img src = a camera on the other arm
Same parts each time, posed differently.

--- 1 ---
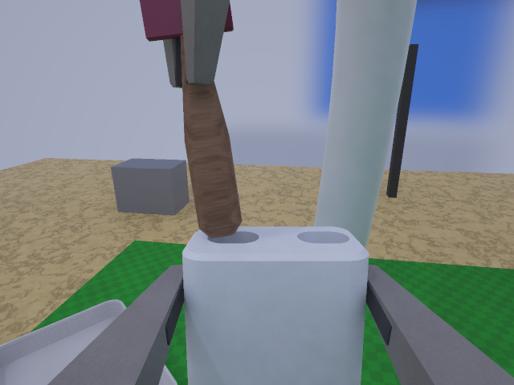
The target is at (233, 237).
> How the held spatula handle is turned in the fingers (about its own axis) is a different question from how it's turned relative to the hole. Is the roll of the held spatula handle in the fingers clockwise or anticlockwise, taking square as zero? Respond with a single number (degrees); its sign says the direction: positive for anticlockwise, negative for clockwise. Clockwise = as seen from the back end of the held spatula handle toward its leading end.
-29

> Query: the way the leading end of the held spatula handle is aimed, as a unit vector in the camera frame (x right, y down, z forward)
[0.14, 0.98, 0.10]

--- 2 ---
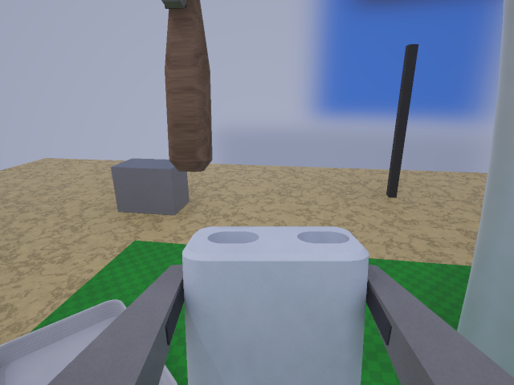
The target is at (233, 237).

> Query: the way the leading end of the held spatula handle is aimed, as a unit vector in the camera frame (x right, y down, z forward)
[0.00, 0.99, 0.17]

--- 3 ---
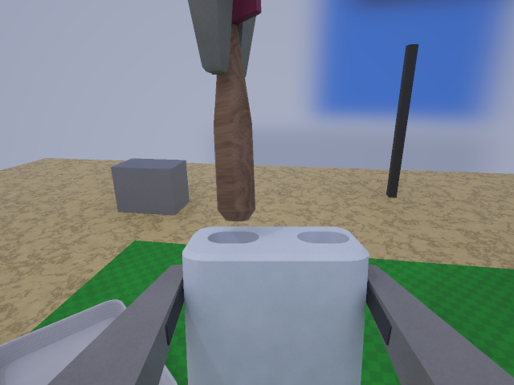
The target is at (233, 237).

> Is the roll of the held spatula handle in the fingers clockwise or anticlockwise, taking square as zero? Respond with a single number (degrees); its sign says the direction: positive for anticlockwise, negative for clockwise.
-20

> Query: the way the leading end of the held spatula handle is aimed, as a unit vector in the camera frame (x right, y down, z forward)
[0.04, 1.00, 0.06]

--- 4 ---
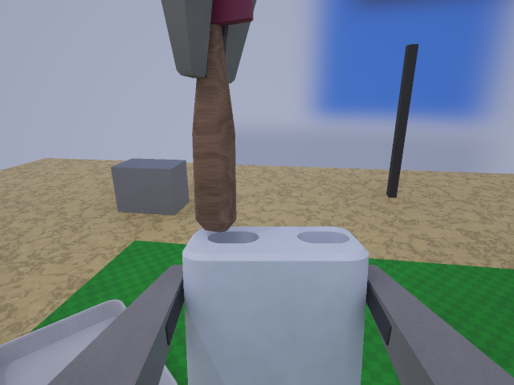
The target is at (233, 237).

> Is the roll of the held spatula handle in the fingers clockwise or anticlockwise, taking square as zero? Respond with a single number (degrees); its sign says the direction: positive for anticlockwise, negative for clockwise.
14

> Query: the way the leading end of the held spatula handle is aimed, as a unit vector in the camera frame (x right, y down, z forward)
[0.00, 0.99, 0.17]

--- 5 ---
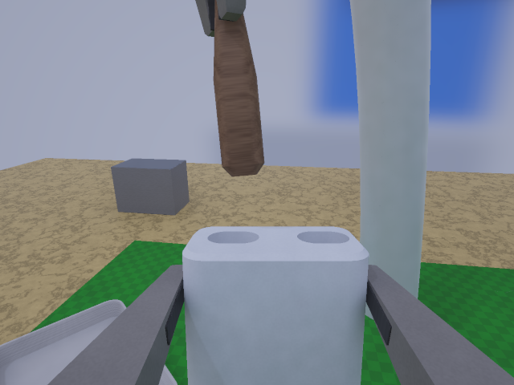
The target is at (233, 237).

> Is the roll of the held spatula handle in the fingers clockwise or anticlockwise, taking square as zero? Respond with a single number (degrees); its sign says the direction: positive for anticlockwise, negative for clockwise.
-29

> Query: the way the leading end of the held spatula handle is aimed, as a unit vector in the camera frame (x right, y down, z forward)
[0.09, 0.99, 0.08]

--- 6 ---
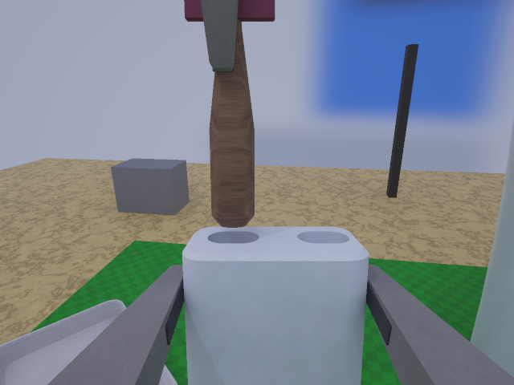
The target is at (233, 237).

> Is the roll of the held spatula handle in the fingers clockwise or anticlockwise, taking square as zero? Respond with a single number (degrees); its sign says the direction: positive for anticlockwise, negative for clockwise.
0

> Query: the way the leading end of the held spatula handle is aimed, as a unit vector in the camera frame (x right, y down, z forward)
[0.00, 0.99, 0.17]
